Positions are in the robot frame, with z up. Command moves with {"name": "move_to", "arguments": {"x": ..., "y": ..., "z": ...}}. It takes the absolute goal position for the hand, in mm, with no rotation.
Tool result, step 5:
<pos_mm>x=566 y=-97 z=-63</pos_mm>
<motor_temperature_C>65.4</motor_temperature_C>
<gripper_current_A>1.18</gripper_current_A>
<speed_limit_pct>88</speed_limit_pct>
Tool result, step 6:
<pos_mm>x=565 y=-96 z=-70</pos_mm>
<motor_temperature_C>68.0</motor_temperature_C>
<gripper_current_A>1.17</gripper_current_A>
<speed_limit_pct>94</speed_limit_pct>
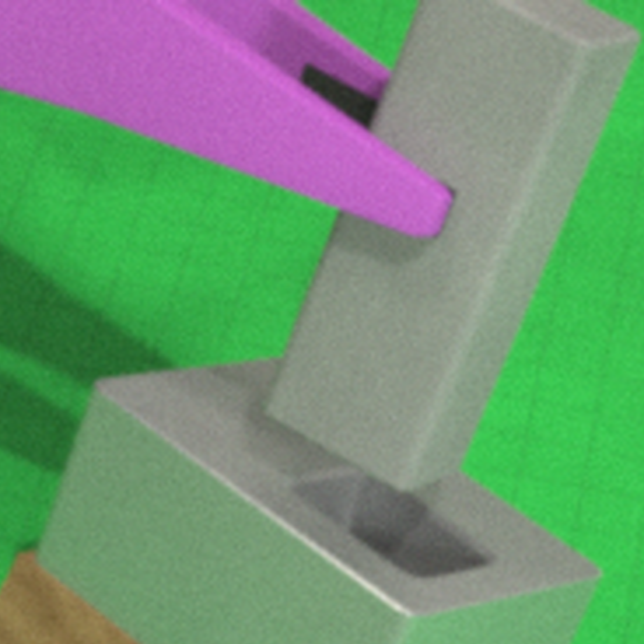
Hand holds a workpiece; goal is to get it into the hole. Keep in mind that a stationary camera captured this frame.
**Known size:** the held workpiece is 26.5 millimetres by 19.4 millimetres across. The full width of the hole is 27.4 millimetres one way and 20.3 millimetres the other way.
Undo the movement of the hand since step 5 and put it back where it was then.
{"name": "move_to", "arguments": {"x": 566, "y": -97, "z": -63}}
